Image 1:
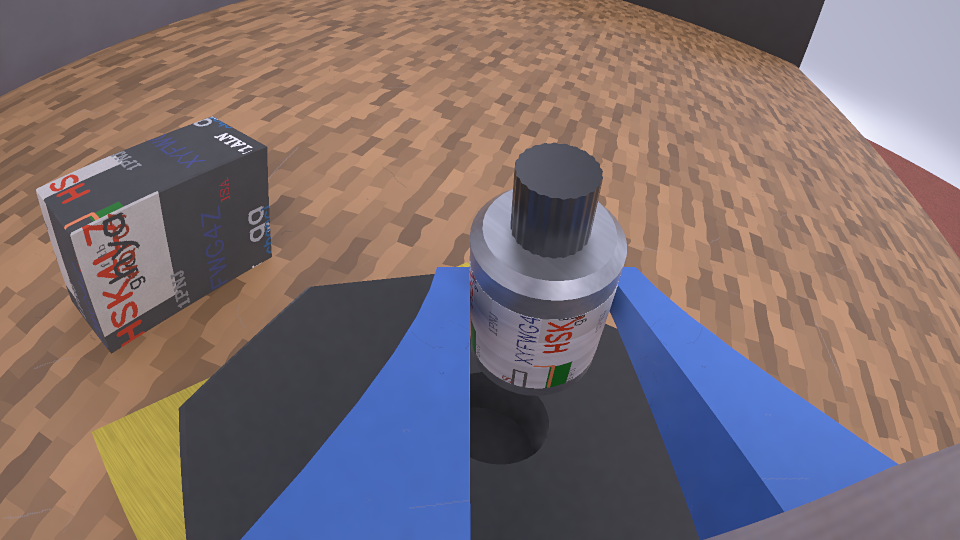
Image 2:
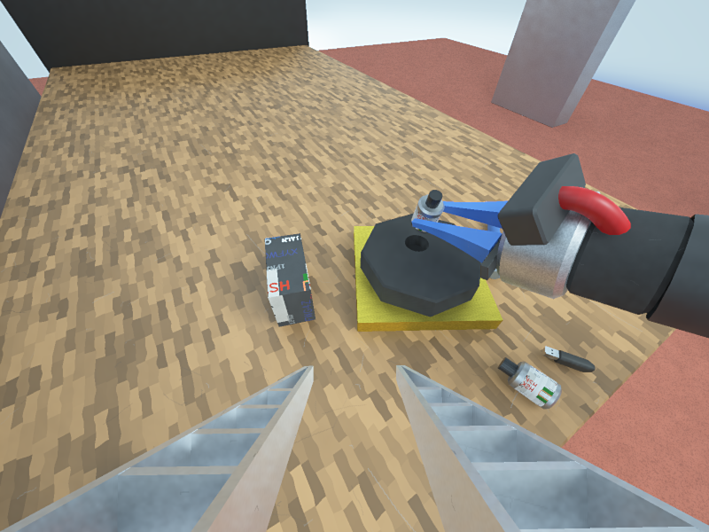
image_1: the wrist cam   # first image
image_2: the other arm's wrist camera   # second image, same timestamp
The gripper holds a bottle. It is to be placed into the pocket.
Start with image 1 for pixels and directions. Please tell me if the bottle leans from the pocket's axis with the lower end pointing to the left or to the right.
right
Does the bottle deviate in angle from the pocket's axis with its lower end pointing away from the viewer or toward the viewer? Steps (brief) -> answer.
If it were straight, the bottle would be seen about 46° from end-on
It's seen about 33° from end-on
Its top leans 46 - 33 = 13° toward the viewer, so its lower end points away from the viewer
Final answer: away
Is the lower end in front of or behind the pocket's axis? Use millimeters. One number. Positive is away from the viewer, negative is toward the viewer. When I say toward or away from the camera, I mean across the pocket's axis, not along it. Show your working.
Image 1: lower end at (532, 345), pocket at (493, 415)
Image 2: lower end at (422, 224), pocket at (416, 243)
Let g be the gap along the axis, d the offset away from image 1's camera, and s the offset to the right in image 1
s ≈ 2.8 mm
In image 1 it looks 16.2 mm out along the axis: 0.62 g + 0.79 d - 0.01 s = 16.2
In image 2 it looks 0.9 mm across the axis (right is positive): -0.75 d + 0.66 s = 0.9
Solving: g = 24.6 mm, d = 1.3 mm
Final answer: 1.3
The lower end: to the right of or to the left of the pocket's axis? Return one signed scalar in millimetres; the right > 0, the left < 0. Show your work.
Lower end at (532, 345), pocket at (493, 415)
Gap along the axis ≈ 24.7 mm
Pushed straight in, it lands at (506, 415)
Its miss has a component of 11.7 px to the right
Scale that way ≈ 4.21 px/mm
Offset = 11.7 / 4.21 = 2.8 mm
Final answer: 2.8
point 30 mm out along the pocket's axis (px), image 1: (524, 326)
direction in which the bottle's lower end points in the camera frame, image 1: [-0.01, 0.64, 0.77]
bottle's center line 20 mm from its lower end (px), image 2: (427, 212)
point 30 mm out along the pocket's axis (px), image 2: (422, 222)
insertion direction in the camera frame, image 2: [-0.03, 0.66, 0.75]
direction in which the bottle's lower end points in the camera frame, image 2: [-0.06, 0.44, 0.90]
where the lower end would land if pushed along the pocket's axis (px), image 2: (418, 241)
